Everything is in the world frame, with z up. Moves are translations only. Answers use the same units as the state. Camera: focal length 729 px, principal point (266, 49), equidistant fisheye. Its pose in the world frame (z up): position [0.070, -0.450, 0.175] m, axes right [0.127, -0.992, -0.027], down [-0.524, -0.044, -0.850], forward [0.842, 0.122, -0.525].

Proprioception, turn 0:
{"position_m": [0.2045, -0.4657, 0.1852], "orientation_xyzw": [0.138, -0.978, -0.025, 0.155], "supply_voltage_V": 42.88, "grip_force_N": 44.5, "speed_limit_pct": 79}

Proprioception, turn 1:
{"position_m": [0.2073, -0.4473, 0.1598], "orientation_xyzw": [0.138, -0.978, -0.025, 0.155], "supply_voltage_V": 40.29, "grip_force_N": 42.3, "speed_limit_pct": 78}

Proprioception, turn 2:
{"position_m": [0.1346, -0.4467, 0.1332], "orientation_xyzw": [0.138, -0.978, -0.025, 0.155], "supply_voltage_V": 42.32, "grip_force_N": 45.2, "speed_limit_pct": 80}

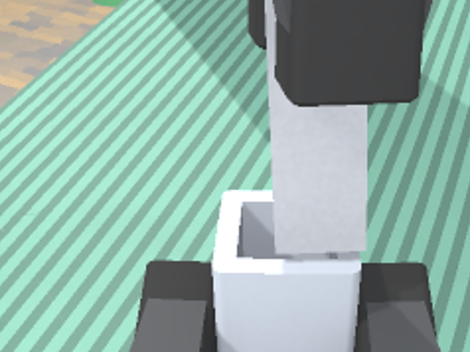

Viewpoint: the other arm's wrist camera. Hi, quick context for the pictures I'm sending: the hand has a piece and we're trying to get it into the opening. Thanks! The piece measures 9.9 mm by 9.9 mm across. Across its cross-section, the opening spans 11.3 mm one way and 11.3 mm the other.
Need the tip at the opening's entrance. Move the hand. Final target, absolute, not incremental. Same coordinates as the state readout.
[0.1358, -0.4429, 0.1320]
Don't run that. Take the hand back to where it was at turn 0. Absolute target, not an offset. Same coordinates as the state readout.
[0.2045, -0.4657, 0.1852]
